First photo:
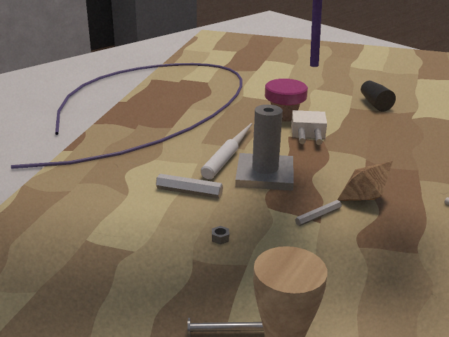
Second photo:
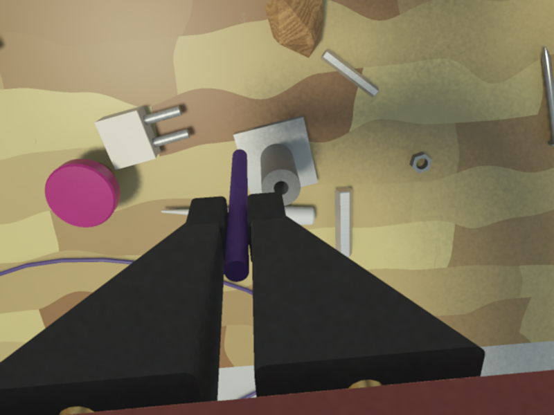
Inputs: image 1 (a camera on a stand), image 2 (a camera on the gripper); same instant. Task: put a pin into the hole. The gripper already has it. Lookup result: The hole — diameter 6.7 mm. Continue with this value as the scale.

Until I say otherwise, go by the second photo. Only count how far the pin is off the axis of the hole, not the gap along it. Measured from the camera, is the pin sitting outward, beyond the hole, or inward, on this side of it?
Inward
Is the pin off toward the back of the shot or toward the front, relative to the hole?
Toward the front
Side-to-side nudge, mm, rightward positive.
15.8 mm
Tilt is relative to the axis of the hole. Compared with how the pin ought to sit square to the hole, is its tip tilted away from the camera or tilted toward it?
Toward it
